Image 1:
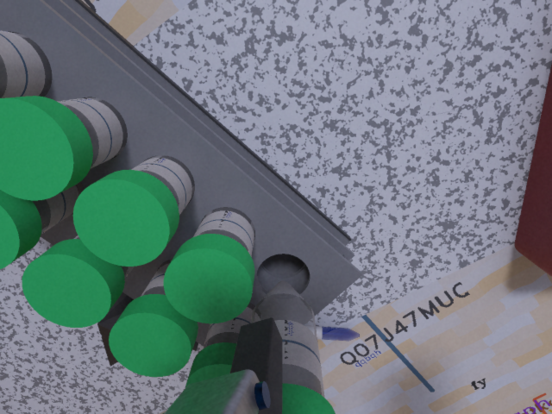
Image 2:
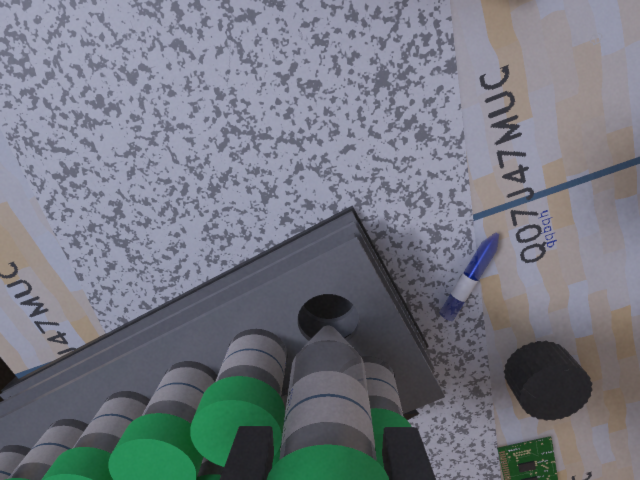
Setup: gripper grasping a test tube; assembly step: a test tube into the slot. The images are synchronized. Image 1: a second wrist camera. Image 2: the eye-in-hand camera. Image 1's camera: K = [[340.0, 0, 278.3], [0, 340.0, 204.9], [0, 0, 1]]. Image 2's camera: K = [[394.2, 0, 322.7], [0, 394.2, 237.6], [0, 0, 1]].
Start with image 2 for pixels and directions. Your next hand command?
It's lined up and straight, so push it straight in.
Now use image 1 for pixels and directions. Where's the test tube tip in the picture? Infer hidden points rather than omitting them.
[283, 286]
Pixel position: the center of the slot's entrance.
[283, 277]
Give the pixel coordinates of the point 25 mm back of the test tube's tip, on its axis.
[282, 323]
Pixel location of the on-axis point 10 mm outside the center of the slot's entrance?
[283, 289]
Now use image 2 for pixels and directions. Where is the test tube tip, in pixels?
[328, 332]
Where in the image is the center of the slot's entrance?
[328, 321]
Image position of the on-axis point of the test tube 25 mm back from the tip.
[328, 375]
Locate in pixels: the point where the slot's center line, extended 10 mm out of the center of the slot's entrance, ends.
[328, 335]
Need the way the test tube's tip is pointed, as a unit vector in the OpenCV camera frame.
[0.01, -0.36, 0.93]
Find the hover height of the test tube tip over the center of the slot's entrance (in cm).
0.79
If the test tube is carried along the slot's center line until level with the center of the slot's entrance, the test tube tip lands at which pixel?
[328, 321]
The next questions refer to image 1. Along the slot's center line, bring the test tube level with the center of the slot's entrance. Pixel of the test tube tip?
[283, 277]
